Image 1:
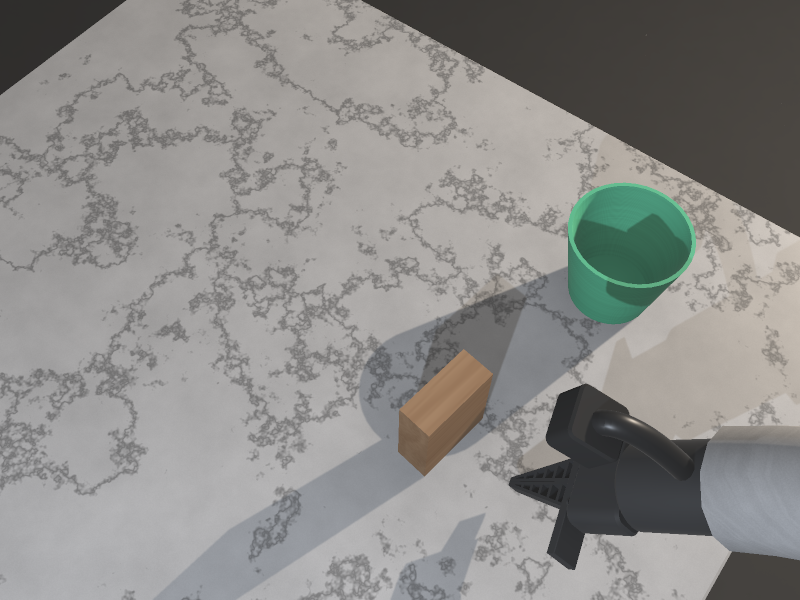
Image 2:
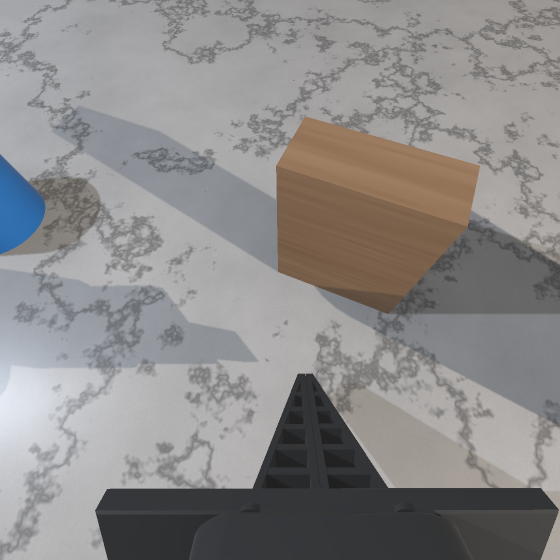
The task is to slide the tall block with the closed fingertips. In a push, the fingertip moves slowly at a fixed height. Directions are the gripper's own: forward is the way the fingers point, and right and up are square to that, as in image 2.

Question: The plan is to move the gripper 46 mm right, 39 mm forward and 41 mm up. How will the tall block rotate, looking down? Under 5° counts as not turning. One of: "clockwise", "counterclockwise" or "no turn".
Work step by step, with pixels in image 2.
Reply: The push goes from [304, 383] to [395, 263].
In image 2, it goes mostly up.
The center of mass is at [353, 232]. Projected to the push's height, it's at [344, 257].
The push's line passes right of the center of mass.
Pushing up, right of the center of mass, turns it counterclockwise.
Answer: counterclockwise

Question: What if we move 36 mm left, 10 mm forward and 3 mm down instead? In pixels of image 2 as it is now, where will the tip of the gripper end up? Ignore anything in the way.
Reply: [223, 375]

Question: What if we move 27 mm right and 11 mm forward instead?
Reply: [363, 367]

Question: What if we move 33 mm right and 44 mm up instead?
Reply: [397, 283]

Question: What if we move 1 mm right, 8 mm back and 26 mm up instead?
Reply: [312, 336]
